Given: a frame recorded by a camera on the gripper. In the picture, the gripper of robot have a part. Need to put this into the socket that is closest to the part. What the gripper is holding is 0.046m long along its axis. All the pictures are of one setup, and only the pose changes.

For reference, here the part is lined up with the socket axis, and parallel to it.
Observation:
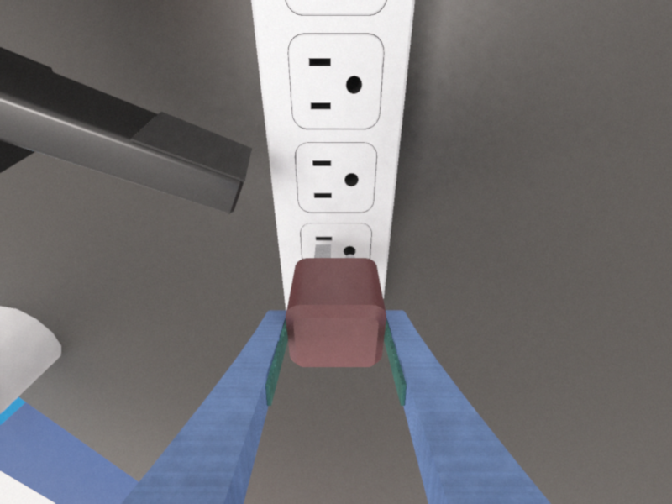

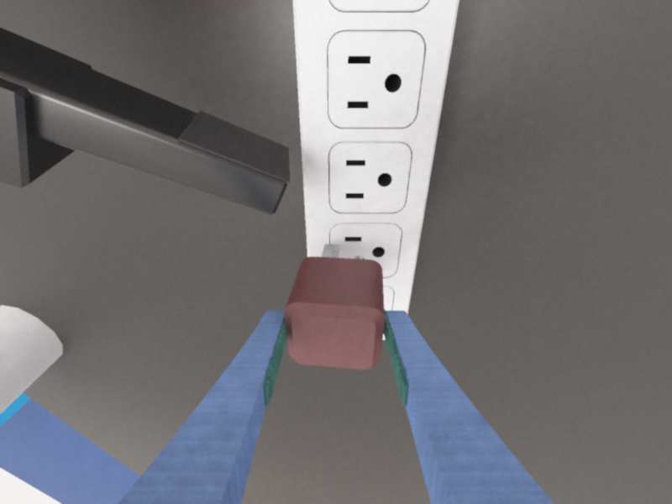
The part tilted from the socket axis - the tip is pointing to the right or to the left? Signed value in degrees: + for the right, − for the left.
+6
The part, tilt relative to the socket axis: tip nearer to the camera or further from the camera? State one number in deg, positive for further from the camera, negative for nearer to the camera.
+1
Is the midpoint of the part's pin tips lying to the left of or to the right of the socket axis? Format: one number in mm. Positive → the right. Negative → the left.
-8.7
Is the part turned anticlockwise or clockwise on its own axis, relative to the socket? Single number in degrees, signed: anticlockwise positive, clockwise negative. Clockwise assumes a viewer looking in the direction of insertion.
0
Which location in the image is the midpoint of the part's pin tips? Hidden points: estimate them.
[344, 259]
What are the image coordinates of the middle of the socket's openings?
[364, 252]

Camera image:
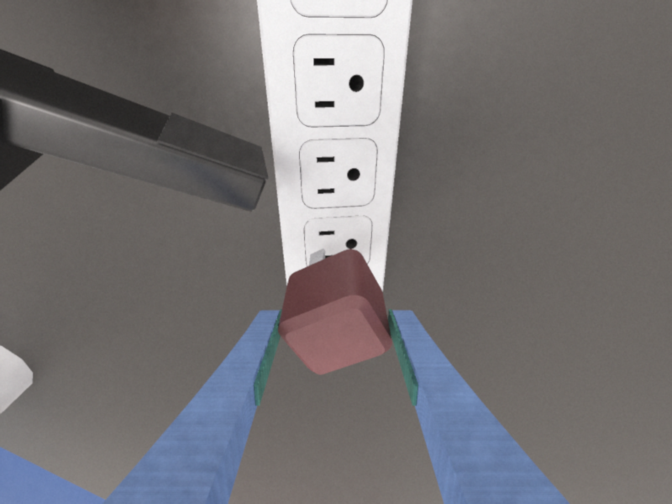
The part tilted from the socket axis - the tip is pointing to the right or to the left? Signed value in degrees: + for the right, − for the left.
+7
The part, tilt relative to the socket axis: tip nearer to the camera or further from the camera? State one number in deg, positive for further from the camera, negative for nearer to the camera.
+2
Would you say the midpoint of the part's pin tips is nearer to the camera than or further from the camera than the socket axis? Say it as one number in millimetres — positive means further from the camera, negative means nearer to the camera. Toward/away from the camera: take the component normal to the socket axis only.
-0.6
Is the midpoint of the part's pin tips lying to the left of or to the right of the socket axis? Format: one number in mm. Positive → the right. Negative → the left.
-2.5
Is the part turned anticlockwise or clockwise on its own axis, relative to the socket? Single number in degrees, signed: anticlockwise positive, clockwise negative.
+27
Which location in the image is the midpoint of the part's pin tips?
[336, 258]
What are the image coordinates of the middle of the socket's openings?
[338, 244]

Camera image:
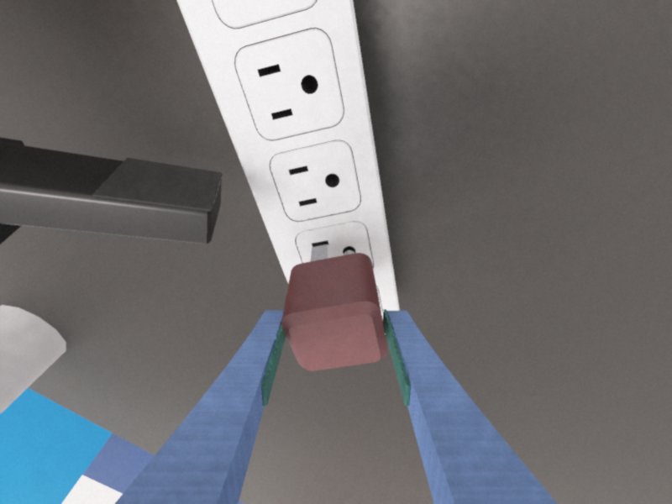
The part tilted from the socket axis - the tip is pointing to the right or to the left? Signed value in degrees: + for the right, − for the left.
0
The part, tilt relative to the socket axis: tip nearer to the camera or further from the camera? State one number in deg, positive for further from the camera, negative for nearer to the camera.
0
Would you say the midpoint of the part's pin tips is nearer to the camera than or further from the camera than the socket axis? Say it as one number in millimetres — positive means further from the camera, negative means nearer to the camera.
-0.2
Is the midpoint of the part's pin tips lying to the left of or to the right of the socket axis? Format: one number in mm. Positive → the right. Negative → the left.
0.0
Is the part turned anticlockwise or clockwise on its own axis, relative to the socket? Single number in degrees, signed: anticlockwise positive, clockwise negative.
0
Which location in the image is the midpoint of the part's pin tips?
[335, 257]
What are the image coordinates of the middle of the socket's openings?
[335, 254]
